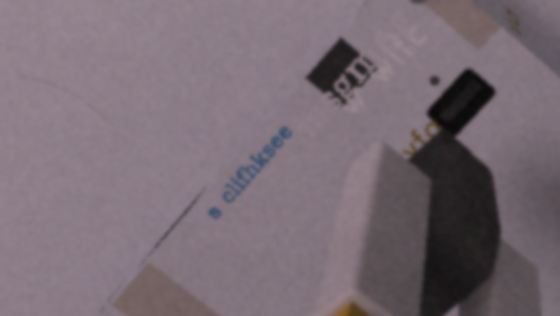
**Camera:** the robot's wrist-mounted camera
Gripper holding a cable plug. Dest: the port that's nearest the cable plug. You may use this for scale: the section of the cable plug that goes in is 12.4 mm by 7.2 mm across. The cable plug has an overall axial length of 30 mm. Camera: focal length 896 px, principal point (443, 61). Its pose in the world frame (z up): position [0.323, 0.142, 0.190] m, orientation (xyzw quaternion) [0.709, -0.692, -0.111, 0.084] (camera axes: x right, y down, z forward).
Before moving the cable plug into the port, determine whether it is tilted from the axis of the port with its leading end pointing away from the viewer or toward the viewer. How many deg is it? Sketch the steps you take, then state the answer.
Leading end at (431, 164)
20 mm back along its center line: (433, 237)
If it were straight, that would be at (424, 220)
The difference has a component of 17.0 px away from the viewer
At about 6.57 px/mm, that's 17.0 / 6.57 = 2.6 mm
Its tail end leans asin(2.6 / 20) = 7° that way, so its leading end points toward the viewer
So: Toward, 7 degrees
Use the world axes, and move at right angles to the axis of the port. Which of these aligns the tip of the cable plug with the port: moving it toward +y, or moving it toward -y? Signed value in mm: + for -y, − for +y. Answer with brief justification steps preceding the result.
Move to the right ≈ 3.9 mm, along [-0.08, -1.00, 0.00]
Move away from the viewer ≈ -0.3 mm, along [-1.00, 0.08, 0.00]
y: 3.9 × -1.0 + -0.3 × 0.08 = -3.9 mm
So: 3.9
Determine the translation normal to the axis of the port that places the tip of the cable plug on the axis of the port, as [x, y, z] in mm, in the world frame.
[0.0, -3.9, 0.0]
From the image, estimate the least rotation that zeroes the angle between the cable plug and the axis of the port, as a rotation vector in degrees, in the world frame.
[-4, 8, 0]
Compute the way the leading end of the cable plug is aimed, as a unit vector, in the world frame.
[0.14, 0.07, -0.99]
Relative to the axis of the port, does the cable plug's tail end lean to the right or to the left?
Right
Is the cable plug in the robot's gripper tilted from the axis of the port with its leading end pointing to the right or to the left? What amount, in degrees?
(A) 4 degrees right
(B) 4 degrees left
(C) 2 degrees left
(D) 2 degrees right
B
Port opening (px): (460, 102)
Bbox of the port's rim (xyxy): [423, 65, 498, 139]
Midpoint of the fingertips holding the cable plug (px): (446, 219)
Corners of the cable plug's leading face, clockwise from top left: (388, 175), (443, 126), (475, 153), (421, 202)
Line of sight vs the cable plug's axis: 30 degrees
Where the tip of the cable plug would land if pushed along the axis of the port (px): (440, 102)
